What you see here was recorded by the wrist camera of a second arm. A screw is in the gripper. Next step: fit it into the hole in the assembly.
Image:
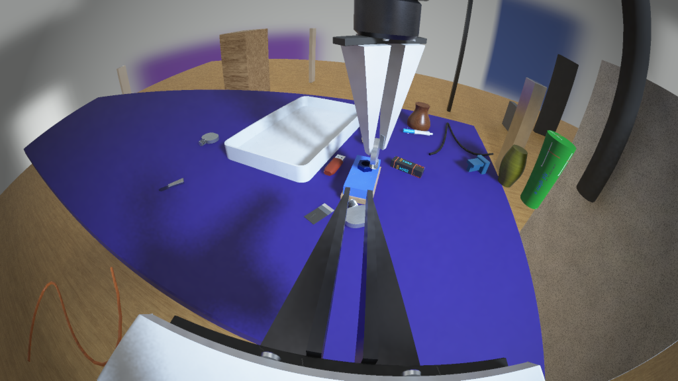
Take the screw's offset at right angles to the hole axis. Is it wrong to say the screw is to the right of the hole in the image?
No
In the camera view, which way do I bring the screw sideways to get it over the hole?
To the left
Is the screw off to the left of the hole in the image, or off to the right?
It's off to the right.
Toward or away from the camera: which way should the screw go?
Away from the camera
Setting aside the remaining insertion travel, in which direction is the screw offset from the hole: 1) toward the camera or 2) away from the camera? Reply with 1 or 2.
1
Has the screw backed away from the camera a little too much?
No
